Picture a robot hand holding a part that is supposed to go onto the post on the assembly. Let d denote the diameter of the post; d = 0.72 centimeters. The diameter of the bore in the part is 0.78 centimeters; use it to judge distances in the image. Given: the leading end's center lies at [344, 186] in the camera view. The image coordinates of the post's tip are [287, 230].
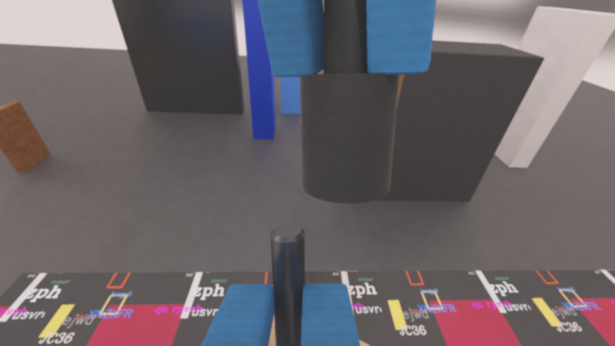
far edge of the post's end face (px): [288, 223]
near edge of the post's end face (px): [286, 237]
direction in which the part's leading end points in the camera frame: [0.01, 0.96, 0.29]
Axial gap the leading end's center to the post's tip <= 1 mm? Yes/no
no
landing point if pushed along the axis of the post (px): [343, 218]
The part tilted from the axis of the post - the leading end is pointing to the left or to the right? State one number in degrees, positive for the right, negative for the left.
0
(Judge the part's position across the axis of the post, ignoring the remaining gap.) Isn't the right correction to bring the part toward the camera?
Yes
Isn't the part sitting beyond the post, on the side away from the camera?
Yes
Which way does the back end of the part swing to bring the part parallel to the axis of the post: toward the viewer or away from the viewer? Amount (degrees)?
1 degree away
